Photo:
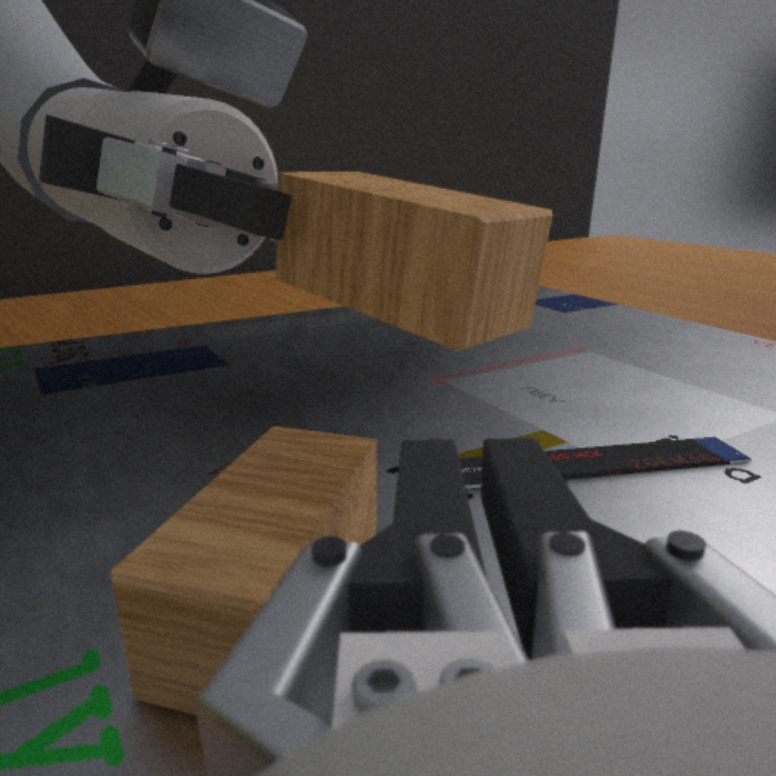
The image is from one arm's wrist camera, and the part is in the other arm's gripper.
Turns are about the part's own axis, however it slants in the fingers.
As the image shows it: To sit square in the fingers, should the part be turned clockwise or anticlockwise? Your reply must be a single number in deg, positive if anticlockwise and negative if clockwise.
-14
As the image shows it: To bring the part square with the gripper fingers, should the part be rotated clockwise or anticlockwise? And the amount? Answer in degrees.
14° clockwise
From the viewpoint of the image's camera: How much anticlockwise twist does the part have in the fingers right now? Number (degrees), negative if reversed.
14
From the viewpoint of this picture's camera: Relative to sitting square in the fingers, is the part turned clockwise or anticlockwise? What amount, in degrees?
14° anticlockwise
